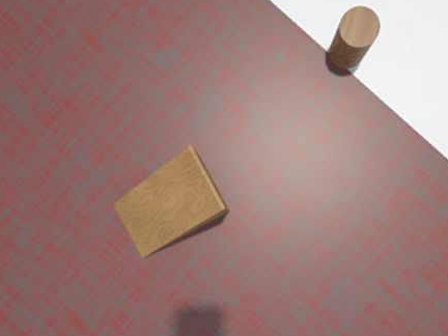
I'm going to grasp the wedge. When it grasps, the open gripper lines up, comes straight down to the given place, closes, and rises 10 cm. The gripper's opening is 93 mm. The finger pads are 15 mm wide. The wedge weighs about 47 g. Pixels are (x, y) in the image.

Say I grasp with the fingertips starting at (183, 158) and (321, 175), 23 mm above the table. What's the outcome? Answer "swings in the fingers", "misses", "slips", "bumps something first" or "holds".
bumps something first
